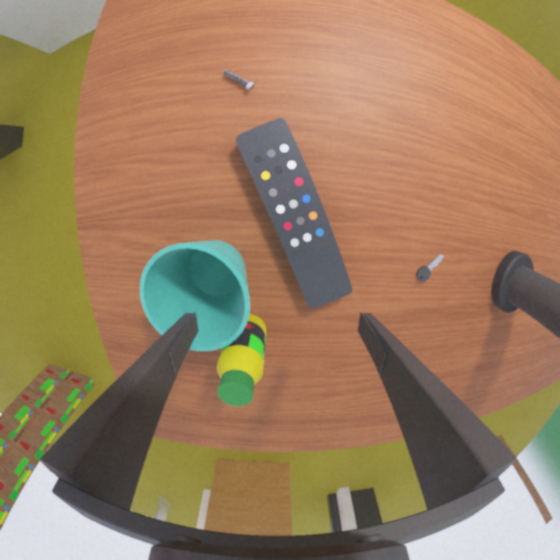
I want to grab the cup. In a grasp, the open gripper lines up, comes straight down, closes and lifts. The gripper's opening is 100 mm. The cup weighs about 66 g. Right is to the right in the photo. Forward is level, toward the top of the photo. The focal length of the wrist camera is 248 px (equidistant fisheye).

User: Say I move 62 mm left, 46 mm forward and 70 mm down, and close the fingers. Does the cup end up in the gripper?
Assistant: No.

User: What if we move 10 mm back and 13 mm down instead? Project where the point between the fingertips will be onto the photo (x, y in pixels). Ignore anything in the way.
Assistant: (278, 327)

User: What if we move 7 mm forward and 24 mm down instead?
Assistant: (278, 296)
